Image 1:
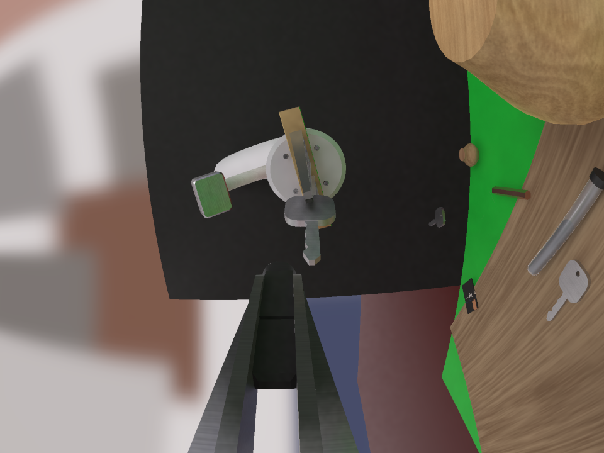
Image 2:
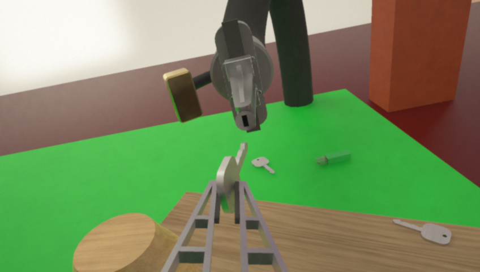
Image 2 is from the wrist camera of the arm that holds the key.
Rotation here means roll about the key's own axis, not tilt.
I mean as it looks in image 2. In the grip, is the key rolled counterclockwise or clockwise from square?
Counterclockwise
